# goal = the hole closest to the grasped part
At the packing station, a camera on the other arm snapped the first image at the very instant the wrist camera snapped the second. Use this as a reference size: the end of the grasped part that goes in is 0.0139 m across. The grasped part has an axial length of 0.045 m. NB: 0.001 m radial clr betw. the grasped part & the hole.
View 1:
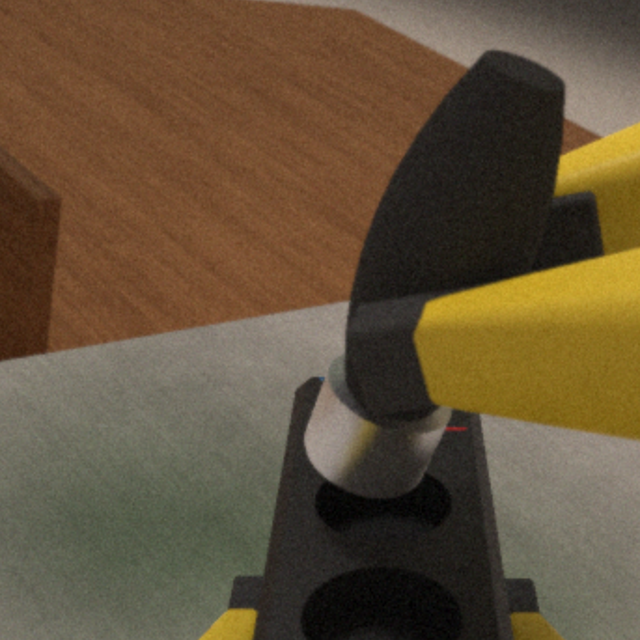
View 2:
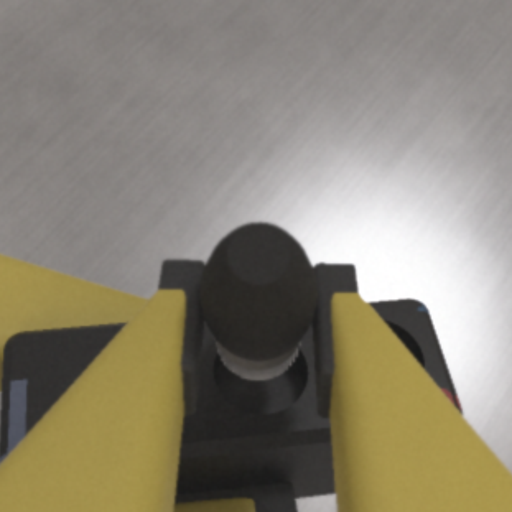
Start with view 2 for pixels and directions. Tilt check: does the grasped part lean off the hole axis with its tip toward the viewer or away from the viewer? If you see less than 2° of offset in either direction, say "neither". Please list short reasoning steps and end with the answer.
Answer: Tip at x=258, y=338
30 mm back along its center line: x=258, y=287
If it were straight, that would be at x=273, y=222
The difference has a component of 59.1 px toward the viewer
At about 5.91 px/mm, that's 59.1 / 5.91 = 10.0 mm
Its rear end leans asin(10.0 / 30) = 19° that way, so its tip points away from the viewer
Answer: away
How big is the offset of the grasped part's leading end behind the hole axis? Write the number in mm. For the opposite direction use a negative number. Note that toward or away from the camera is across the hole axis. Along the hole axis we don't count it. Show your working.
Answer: View 2: tip at x=258, y=338, hole at x=260, y=369
View 1: tip at x=362, y=456, hole at x=383, y=500
Let g be the gap along the axis, d the offset away from view 2's camera, and s the offset to the right in view 2
s ≈ -1.2 mm
In view 2 it looks 4.9 mm out along the axis: 0.5 g + 0.87 d + 0.01 s = 4.9
In view 1 it looks 4.8 mm out along the axis: 0.83 g + 0.15 d + 0.54 s = 4.8
Solving: g = 6.2 mm, d = 2.1 mm
Answer: 2.1
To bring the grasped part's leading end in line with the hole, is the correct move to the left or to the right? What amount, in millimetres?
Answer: 1.2 mm right
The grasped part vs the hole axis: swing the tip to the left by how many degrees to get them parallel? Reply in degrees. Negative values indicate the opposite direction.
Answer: 1
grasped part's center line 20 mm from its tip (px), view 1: x=424, y=308
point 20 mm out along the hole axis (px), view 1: x=384, y=342
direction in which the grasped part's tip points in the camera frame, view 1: [-0.32, 0.74, 0.59]
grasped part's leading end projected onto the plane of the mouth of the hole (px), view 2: x=255, y=358
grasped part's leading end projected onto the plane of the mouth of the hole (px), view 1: x=362, y=503
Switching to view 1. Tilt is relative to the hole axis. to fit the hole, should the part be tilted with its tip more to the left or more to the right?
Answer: right
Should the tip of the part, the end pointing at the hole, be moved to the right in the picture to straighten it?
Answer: Yes
